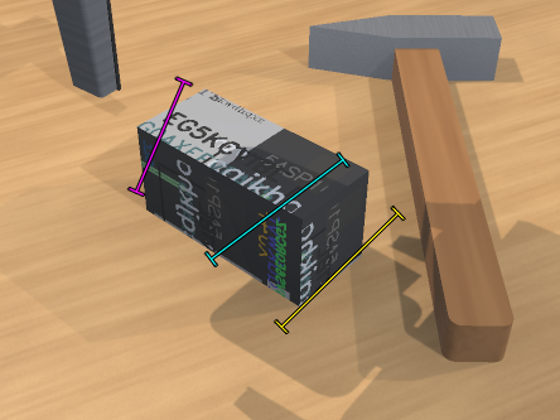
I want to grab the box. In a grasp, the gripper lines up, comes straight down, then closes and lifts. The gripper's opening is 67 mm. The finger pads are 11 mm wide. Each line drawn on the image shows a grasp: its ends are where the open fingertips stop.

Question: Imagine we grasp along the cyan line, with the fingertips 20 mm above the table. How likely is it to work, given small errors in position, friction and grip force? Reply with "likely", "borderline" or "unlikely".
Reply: likely
